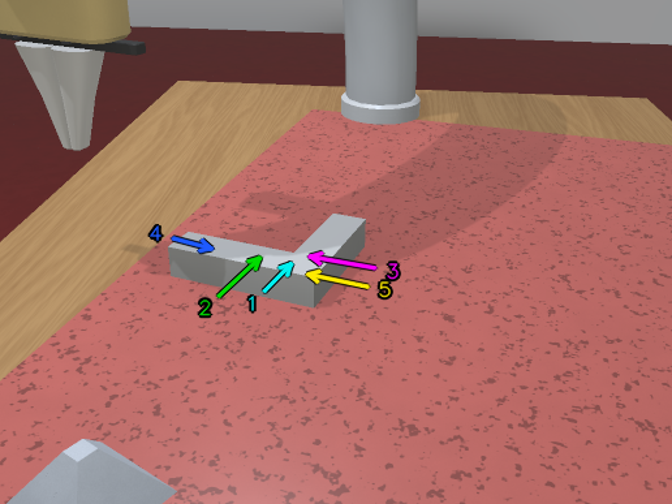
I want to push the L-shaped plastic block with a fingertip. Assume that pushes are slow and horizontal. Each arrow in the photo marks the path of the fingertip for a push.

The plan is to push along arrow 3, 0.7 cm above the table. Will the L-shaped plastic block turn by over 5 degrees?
Yes.
